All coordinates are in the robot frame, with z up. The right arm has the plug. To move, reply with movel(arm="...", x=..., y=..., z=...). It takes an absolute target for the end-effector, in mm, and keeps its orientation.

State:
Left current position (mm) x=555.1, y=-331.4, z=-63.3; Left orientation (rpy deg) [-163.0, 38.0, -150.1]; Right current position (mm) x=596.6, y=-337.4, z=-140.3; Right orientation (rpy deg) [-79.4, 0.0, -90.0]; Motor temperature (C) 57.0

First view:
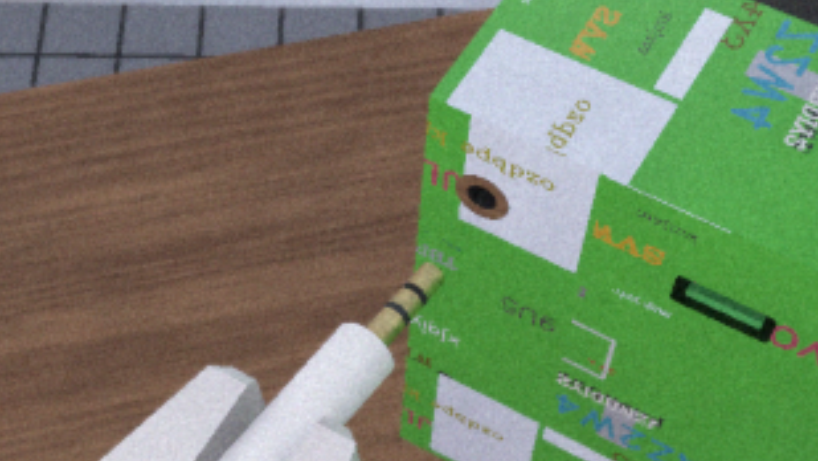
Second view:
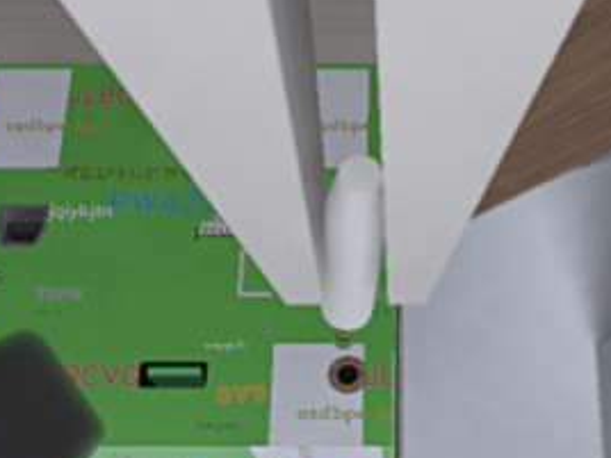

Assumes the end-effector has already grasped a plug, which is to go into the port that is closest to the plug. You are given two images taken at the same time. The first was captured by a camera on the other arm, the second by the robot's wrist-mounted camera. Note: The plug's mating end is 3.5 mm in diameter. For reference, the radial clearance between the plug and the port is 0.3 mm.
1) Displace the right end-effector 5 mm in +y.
movel(arm="right", x=596.6, y=-332.4, z=-140.3)
